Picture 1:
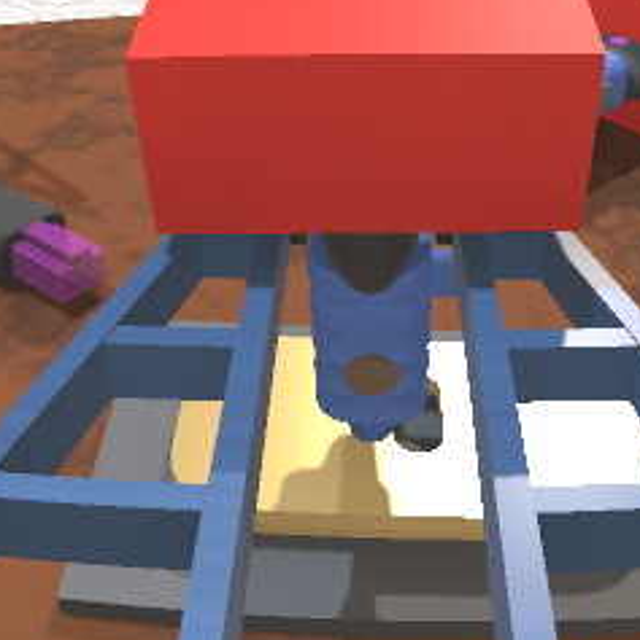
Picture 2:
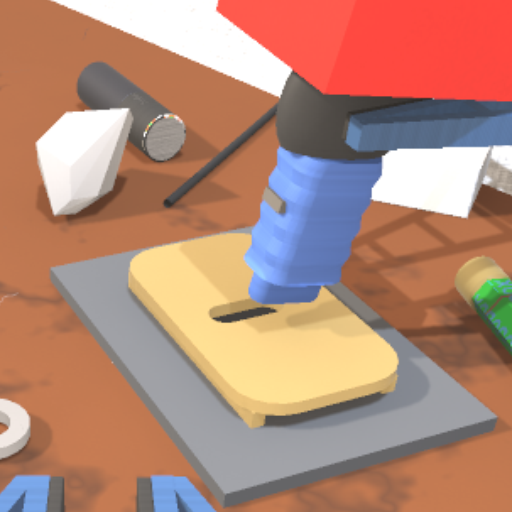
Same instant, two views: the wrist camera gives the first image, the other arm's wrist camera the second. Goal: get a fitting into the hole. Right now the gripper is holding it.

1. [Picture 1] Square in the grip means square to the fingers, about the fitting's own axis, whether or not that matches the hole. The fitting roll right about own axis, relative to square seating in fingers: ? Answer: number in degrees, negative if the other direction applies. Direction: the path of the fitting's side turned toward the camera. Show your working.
Across its leading end, its midline runs from [350, 397] to [394, 397]
Square in the fingers, that would run from [350, 397] to [394, 397]
So it's rolled about 0°
Answer: 0
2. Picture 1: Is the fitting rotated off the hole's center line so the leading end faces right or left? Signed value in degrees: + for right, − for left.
2
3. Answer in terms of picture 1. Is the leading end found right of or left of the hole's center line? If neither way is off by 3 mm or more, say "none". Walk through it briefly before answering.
Leading end at [372, 397], hole at [417, 411]
Gap along the axis ≈ 6.2 mm
Pushed straight in, it lands at [370, 429]
Its miss has a component of 45.5 px left
Scale that way ≈ 6.84 px/mm
Offset = 45.5 / 6.84 = 6.7 mm
Answer: left
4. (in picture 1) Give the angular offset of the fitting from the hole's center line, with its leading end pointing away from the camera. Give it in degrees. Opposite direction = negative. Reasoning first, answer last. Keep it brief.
If it were straight, the fitting would be seen about 50° from end-on
It's seen about 39° from end-on
Its back end leans 50 - 39 = 11° toward the camera, so its leading end points away from the camera
Answer: 11
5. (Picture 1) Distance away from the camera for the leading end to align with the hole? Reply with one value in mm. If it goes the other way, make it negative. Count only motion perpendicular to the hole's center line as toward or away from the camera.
4.8
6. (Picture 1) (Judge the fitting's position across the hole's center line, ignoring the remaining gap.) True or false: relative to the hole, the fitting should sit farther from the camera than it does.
True
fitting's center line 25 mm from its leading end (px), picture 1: [370, 269]
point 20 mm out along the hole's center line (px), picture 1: [428, 302]
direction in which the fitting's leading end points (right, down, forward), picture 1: [0.03, 0.79, 0.62]
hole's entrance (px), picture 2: [246, 309]
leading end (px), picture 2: [282, 295]
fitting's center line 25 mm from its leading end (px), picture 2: [320, 187]
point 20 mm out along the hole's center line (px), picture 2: [256, 226]
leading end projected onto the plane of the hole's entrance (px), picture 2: [278, 320]
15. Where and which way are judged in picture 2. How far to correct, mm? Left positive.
7.4 mm
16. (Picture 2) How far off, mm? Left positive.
-7.4 mm
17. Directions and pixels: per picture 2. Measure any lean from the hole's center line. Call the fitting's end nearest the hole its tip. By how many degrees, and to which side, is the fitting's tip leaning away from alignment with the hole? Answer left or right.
10 degrees, left
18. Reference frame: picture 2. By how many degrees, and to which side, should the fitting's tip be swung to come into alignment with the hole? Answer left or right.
10 degrees, right
